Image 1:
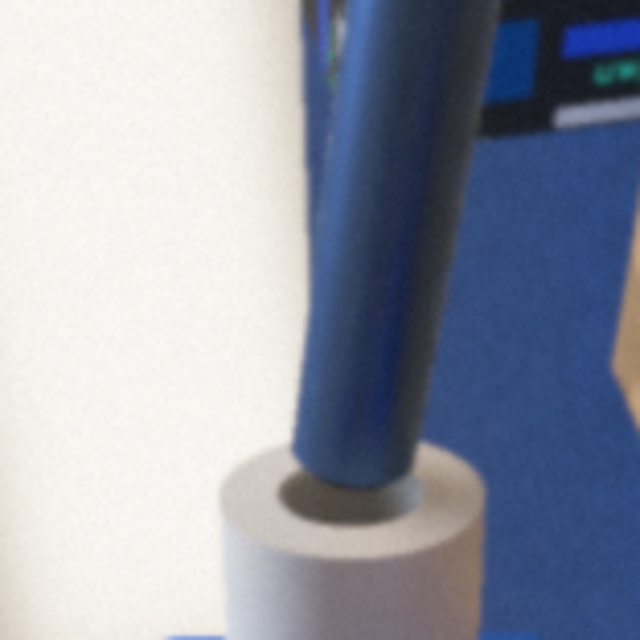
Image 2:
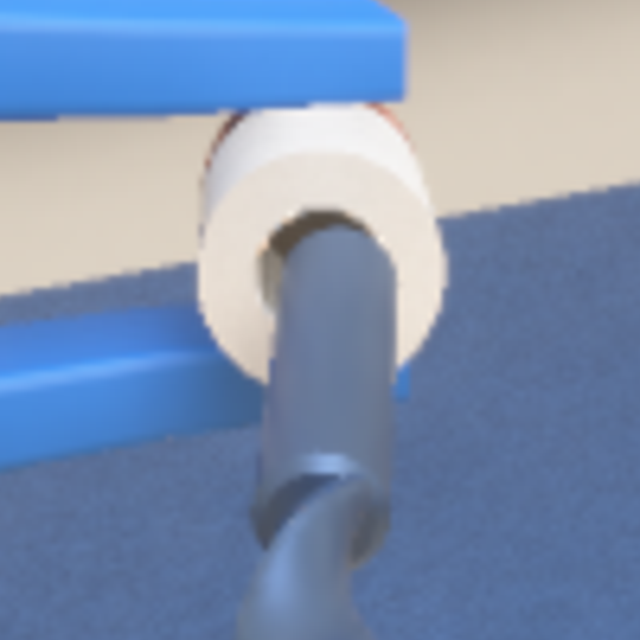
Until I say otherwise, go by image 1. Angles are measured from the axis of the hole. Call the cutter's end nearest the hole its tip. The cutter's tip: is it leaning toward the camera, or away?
away

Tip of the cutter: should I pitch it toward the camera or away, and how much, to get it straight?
Toward, 4°

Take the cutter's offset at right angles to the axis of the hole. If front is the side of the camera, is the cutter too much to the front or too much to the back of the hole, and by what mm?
Too much to the back, 2 mm.

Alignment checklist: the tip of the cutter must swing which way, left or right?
right

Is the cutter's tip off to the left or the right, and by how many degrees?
The left, 8°

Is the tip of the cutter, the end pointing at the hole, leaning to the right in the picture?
No
